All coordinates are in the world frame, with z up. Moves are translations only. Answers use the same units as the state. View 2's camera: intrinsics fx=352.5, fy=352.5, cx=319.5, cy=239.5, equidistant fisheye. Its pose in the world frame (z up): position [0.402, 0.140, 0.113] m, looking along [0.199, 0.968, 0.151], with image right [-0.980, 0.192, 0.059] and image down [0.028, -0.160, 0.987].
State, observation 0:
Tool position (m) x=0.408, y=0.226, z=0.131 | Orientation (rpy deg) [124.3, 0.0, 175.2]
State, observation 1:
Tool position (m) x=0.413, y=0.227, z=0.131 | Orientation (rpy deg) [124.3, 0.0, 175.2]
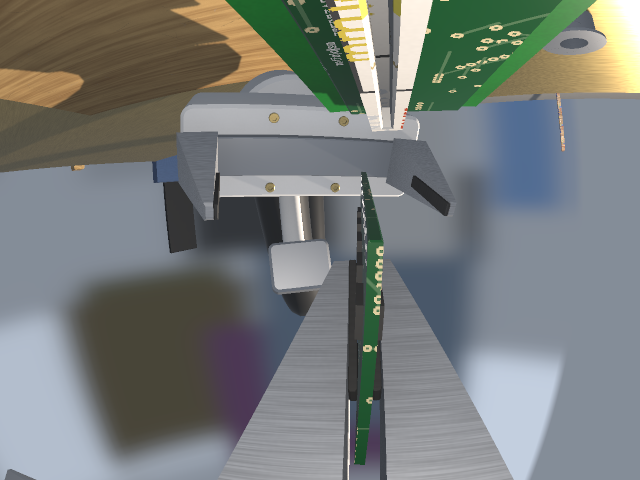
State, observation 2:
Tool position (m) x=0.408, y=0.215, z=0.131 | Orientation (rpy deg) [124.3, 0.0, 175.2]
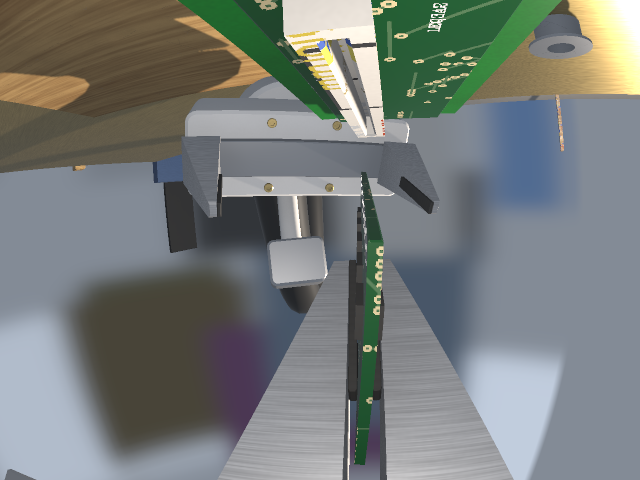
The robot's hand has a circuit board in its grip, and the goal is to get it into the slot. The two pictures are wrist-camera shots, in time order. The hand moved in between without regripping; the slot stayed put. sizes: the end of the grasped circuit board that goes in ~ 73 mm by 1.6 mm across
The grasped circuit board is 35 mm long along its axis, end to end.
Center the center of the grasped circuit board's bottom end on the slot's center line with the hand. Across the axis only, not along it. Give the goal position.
x=0.408, y=0.215, z=0.131
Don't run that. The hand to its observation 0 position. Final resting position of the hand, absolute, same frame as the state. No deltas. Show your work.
Now at x=0.408, y=0.215, z=0.131
Move by x=0.000, y=0.011, z=0.000
x: 0.408 + 0.000 = 0.408
y: 0.215 + 0.011 = 0.226
z: 0.131 + 0.000 = 0.131
Answer: x=0.408, y=0.226, z=0.131
